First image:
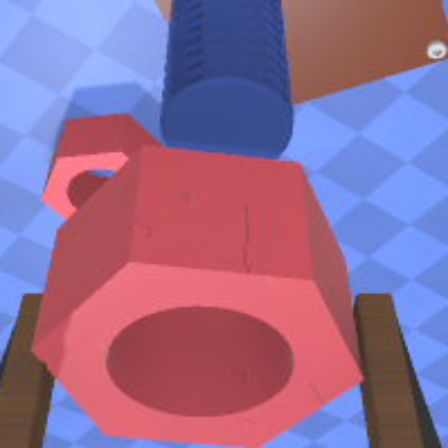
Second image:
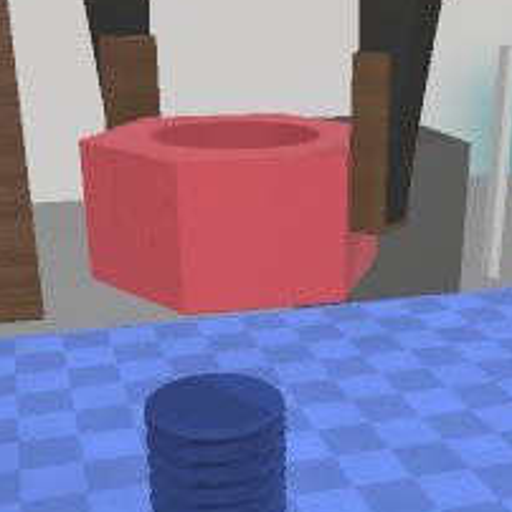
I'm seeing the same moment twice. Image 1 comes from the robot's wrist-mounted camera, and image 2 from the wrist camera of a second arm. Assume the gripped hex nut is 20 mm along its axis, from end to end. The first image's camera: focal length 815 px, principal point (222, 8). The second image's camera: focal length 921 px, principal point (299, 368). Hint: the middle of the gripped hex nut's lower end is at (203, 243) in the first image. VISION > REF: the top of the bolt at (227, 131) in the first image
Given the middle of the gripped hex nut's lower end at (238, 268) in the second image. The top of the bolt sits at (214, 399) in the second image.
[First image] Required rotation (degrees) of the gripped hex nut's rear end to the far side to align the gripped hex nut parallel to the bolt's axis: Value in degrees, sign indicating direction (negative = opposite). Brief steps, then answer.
Leading end at (203, 243)
20 mm back along its center line: (200, 362)
If it were straight, that would be at (200, 362)
The difference has a component of 0.0 px to the near side
At about 4.45 px/mm, that's 0.0 / 4.45 = 0.0 mm
Its rear end leans asin(0.0 / 20) = 0° that way
Final answer: 0
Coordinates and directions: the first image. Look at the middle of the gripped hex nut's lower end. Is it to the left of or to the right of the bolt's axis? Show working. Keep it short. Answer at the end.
Leading end at (203, 243), bolt at (227, 131)
Gap along the axis ≈ 22.6 mm
Pushed straight on, it lands at (205, 141)
Its miss has a component of 21.2 px left
Scale that way ≈ 5.71 px/mm
Offset = 21.2 / 5.71 = 3.7 mm
Final answer: Left
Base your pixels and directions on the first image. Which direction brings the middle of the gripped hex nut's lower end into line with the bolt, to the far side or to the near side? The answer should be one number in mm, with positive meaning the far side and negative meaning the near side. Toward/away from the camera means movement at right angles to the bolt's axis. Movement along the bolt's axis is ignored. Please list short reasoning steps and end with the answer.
The first image: leading end at (203, 243), bolt at (227, 131)
The second image: leading end at (238, 268), bolt at (214, 399)
Let g be the gap along the axis, d the offset away from the first image's camera, and s the offset to the right in the first image
s ≈ -3.7 mm
In the first image it looks 16.9 mm out along the axis: 0.67 g + 0.74 d + 0.01 s = 16.9
In the second image it looks 20.1 mm out along the axis: 0.9 g + 0.31 d + 0.29 s = 20.1
Solving: g = 22.7 mm, d = 2.3 mm
Final answer: -2.3
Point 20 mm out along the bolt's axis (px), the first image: (227, 219)
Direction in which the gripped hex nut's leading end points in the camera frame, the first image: [0.00, -0.55, 0.83]
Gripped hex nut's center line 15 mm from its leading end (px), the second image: (236, 171)
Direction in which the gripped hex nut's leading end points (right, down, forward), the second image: [0.00, 0.92, 0.40]
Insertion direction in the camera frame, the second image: [0.00, 0.92, 0.40]
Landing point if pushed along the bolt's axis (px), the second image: (242, 400)
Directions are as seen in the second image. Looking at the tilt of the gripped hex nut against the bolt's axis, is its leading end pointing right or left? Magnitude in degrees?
0°
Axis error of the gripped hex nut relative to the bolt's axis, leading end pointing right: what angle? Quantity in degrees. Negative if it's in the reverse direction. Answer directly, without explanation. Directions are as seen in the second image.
0
